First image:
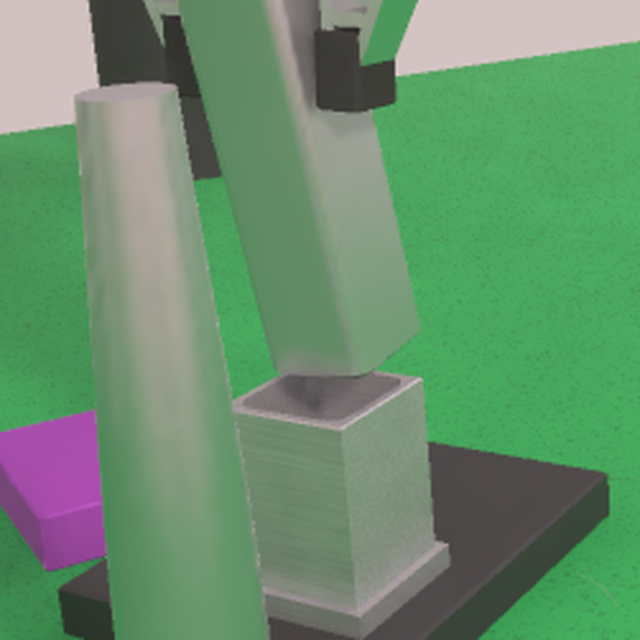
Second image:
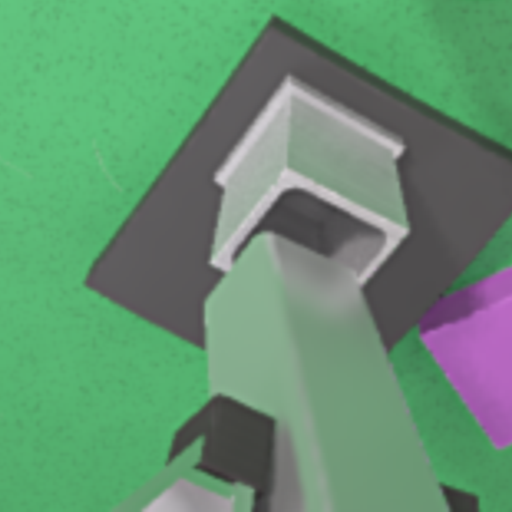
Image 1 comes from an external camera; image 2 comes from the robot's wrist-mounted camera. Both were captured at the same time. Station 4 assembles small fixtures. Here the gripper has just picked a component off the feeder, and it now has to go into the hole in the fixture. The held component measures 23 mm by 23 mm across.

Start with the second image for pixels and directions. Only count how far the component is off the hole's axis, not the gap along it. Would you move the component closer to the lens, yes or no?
Yes

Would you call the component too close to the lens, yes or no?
No

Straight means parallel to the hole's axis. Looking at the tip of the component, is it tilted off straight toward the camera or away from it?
Away

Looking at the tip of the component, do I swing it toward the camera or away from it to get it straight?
Toward

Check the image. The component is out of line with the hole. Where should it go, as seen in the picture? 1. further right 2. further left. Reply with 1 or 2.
1

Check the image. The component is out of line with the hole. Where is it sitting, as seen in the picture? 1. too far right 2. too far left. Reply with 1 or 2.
2

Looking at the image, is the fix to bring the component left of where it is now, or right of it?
The fix is to bring it right.

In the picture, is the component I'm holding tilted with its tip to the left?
Yes

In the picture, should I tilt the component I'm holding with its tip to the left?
No
